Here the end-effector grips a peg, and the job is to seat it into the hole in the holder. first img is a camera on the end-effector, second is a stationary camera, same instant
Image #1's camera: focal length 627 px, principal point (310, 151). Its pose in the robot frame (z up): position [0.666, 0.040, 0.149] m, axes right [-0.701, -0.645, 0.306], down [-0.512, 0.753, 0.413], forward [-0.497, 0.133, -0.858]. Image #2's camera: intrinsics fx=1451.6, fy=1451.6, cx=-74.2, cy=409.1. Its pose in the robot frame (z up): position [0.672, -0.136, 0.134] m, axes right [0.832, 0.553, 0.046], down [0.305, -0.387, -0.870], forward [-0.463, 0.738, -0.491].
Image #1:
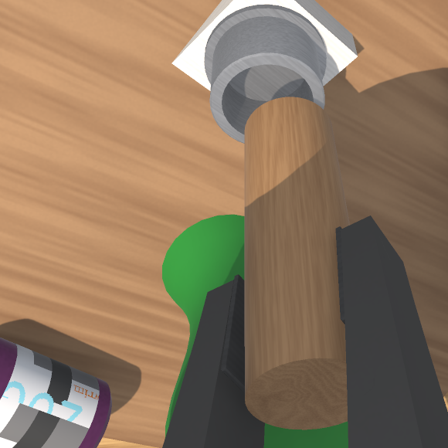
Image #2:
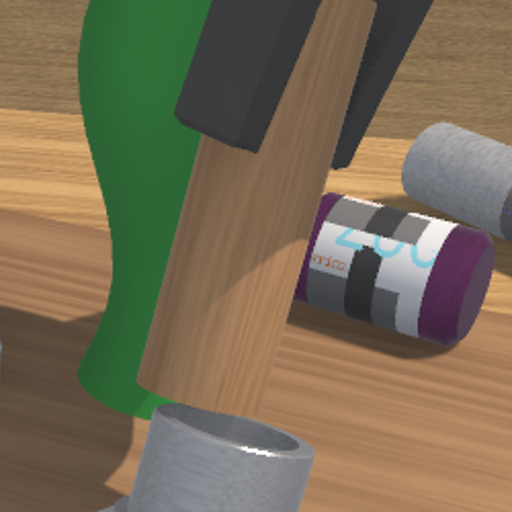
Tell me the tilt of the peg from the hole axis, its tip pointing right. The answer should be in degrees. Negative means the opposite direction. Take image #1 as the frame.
0
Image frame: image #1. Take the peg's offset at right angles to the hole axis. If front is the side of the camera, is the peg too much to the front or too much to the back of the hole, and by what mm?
Too much to the back, 7 mm.
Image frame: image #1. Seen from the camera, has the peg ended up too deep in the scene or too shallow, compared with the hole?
Too deep
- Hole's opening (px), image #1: (267, 103)
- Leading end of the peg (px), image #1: (288, 133)
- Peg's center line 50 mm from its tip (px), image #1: (305, 320)
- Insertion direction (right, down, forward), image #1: [-0.08, -0.63, 0.77]
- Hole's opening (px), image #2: (234, 428)
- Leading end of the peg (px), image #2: (197, 396)
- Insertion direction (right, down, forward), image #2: [-0.22, 0.95, 0.23]
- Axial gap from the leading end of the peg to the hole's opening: 3 mm
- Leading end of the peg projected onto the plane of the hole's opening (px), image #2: (193, 412)
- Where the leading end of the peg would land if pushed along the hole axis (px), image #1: (288, 126)
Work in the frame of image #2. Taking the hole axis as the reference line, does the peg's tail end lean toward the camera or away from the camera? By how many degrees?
0°
